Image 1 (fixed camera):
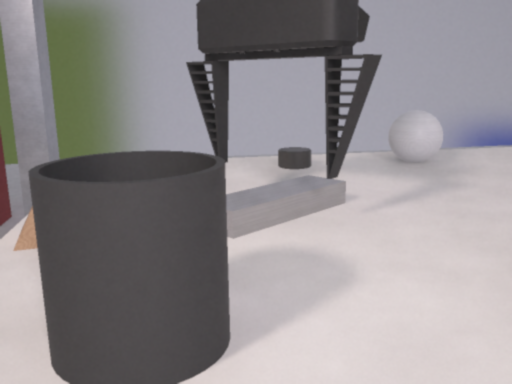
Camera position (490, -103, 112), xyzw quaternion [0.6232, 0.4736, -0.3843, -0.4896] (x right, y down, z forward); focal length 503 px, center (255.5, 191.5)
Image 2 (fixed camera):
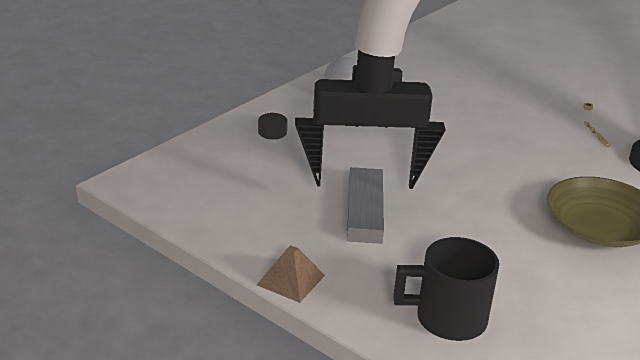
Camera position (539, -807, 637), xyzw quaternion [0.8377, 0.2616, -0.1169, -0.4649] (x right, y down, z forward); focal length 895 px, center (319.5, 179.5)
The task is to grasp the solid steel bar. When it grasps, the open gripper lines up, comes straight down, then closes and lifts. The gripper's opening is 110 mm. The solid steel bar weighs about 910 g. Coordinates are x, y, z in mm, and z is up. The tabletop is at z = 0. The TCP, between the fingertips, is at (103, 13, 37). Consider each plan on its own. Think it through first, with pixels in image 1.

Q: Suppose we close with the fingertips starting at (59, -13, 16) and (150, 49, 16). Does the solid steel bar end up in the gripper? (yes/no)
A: Open fingertips: (231, 186) and (336, 204)
Their height above the table: 16 mm
Way in: clear.
The fingers overlap it by 4 mm from their tips.
Width at the pads: 42 mm
Once gripped, the pads press on it head-on.
Weight: about 910 g
Center of mass: (276, 202), 3 mm horizontally from the middle of where it's gripped
The pads can hold that.
Answer: yes

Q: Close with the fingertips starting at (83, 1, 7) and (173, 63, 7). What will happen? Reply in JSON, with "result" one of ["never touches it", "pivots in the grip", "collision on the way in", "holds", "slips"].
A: Open fingertips: (252, 200) and (367, 223)
Their height above the table: 7 mm
Way in: clear.
The fingers overlap it by 13 mm from their tips.
Width at the pads: 42 mm
Once gripped, the pads press on it head-on.
Weight: about 910 g
Center of mass: (276, 202), 2 mm horizontally from the middle of where it's gripped
The pads can hold that.
Answer: {"result": "holds"}

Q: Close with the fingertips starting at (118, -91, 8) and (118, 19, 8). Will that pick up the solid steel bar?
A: Open fingertips: (145, 220) and (285, 208)
Their height above the table: 8 mm
Way in: a finger hits the solid steel bar at (287, 195).
Answer: No.

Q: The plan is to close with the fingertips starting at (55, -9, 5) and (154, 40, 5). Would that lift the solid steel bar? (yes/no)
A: Open fingertips: (234, 196) and (327, 221)
Their height above the table: 5 mm
Way in: clear.
The fingers overlap it by 15 mm from their tips.
Width at the pads: 42 mm
Once gripped, the pads press on it head-on.
Weight: about 910 g
Center of mass: (276, 202), 1 mm horizontally from the middle of where it's gripped
The pads can hold that.
Answer: yes
